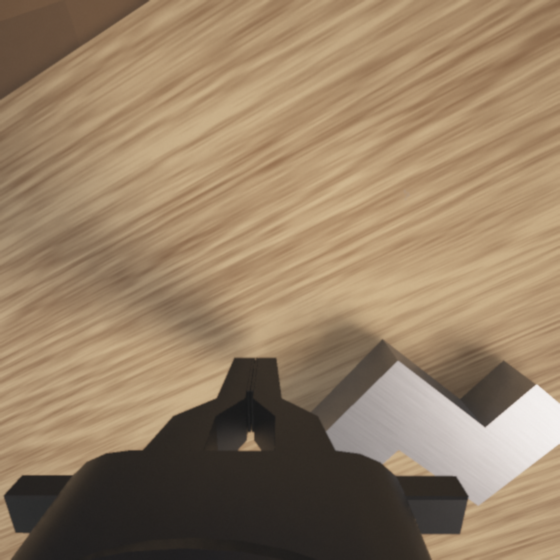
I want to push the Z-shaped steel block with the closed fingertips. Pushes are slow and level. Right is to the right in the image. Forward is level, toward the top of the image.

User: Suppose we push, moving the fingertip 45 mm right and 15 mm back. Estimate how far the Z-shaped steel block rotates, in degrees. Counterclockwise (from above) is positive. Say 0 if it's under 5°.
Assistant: 0
